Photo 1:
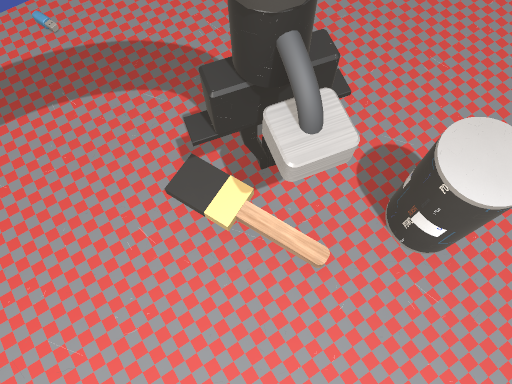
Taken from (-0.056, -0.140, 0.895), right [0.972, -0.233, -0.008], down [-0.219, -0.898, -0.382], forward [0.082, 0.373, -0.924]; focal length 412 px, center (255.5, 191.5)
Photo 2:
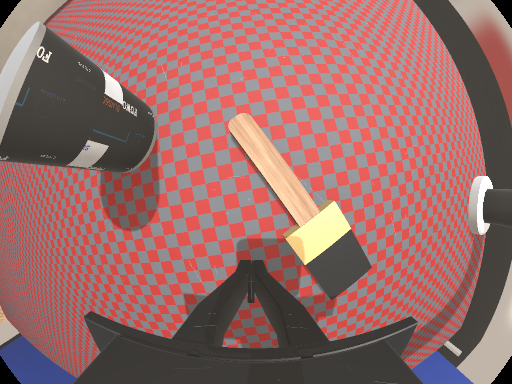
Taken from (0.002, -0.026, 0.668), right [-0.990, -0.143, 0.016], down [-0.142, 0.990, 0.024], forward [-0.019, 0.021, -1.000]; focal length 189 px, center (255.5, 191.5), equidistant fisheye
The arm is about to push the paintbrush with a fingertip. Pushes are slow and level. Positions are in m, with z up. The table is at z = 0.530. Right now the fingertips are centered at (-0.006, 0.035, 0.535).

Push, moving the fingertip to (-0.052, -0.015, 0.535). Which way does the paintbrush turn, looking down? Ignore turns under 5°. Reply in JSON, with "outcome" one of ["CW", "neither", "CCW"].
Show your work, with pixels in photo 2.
The push goes from (251, 269) to (322, 213).
In photo 2, it goes mostly right.
The center of mass is at (311, 223).
The push's line passes through the center of mass.
Pushing right, through the center of mass, slides it with almost no turn.
Answer: {"outcome": "neither"}

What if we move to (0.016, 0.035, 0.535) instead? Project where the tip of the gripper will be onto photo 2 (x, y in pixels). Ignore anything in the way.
(222, 265)

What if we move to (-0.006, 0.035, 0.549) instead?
(251, 277)
